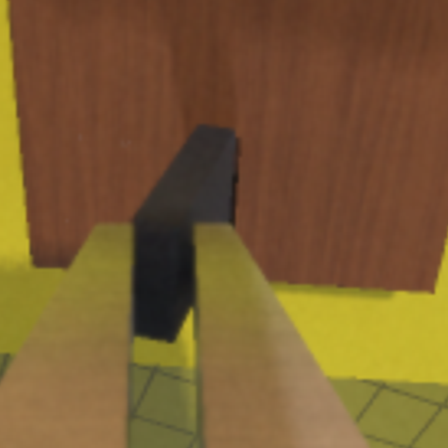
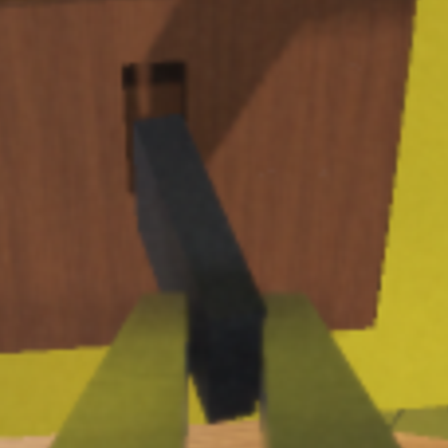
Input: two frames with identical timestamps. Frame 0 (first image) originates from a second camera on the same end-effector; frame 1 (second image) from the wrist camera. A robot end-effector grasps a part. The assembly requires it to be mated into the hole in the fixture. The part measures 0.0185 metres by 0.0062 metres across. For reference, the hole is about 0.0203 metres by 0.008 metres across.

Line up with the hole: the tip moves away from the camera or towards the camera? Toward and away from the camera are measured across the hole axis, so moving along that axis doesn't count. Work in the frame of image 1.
away
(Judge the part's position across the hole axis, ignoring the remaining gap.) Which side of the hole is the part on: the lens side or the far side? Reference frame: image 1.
the lens side
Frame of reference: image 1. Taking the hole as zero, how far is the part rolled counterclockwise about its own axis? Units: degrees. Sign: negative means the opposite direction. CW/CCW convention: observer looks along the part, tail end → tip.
0
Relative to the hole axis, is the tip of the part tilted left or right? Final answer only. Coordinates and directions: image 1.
right
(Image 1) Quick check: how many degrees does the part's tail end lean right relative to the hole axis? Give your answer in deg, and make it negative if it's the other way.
-11
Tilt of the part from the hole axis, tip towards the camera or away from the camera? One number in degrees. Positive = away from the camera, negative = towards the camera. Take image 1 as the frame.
6
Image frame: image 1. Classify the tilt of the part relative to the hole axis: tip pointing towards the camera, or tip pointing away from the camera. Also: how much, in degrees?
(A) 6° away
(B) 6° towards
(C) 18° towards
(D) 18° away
A
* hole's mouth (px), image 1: (213, 188)
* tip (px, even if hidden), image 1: (215, 176)
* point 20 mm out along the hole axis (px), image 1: (206, 260)
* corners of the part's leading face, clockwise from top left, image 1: (205, 128), (231, 131), (224, 222), (200, 218)
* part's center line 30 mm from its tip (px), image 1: (163, 266)
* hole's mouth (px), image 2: (156, 129)
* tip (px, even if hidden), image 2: (156, 167)
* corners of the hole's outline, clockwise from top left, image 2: (121, 64), (186, 60), (188, 190), (128, 194)
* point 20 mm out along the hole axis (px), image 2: (166, 225)
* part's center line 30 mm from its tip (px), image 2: (223, 339)
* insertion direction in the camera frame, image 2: [-0.10, -0.73, 0.68]
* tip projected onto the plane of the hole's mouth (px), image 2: (155, 155)
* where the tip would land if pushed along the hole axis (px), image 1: (216, 168)
